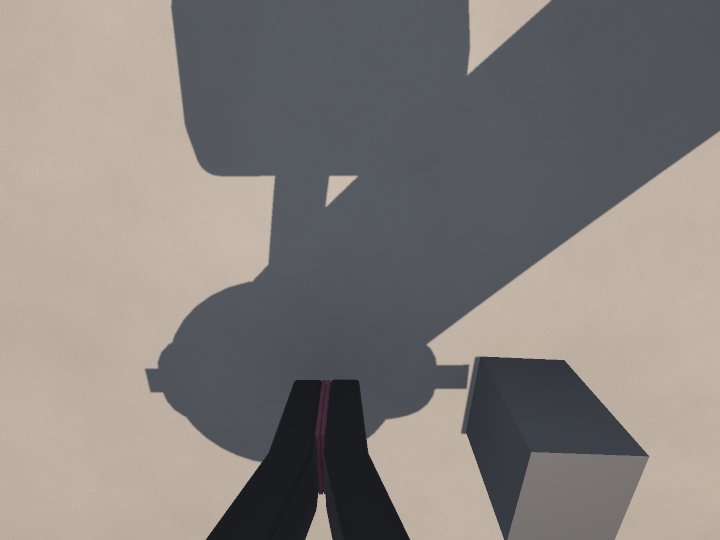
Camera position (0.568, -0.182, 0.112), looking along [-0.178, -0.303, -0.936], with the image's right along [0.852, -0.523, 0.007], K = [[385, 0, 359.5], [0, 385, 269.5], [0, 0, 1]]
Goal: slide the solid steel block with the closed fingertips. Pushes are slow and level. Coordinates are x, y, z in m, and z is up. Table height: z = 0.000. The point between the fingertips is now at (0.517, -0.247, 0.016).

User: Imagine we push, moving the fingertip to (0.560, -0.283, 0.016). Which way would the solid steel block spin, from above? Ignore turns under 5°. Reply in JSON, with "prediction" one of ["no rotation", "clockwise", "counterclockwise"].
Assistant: {"prediction": "no rotation"}

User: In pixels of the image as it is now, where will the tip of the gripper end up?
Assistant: (503, 427)

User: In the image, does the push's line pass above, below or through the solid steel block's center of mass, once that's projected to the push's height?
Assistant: Through it
